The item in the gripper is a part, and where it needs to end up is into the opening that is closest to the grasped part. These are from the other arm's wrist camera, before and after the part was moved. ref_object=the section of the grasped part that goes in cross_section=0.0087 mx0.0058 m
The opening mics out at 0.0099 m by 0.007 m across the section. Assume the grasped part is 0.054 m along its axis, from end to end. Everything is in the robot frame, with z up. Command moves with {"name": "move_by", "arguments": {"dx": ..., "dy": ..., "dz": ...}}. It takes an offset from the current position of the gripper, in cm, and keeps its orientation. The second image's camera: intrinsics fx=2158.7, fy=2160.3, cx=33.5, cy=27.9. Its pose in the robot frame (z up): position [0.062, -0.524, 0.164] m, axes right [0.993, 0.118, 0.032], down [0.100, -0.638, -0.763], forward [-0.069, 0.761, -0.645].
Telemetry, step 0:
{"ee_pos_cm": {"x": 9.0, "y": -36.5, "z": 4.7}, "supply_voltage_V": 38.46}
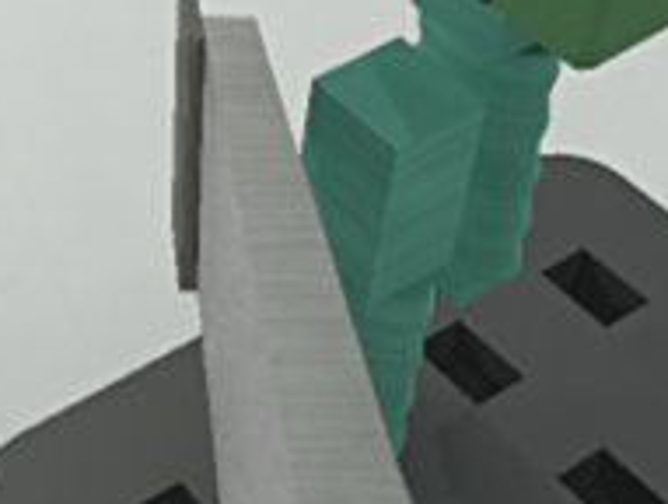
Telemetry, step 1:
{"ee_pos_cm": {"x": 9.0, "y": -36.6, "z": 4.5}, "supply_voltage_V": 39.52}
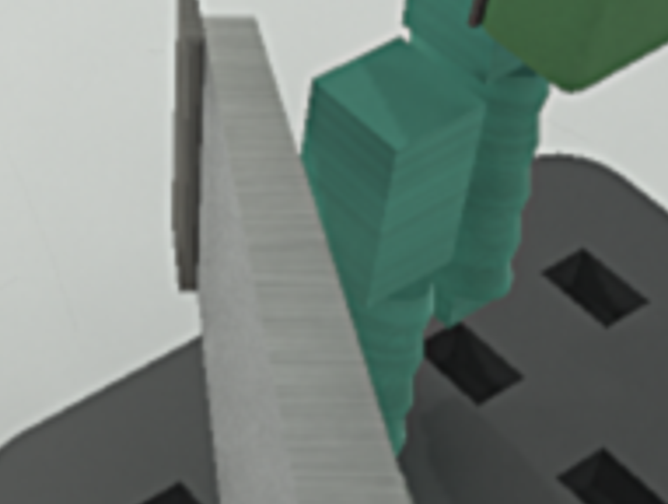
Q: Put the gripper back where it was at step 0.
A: {"name": "move_by", "arguments": {"dx": 0.0, "dy": 0.1, "dz": 0.2}}
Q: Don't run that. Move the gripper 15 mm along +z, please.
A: {"name": "move_by", "arguments": {"dx": 0.0, "dy": 0.0, "dz": 1.5}}
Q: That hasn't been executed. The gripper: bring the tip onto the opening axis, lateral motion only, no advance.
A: {"name": "move_by", "arguments": {"dx": 0.5, "dy": -0.1, "dz": 0.0}}
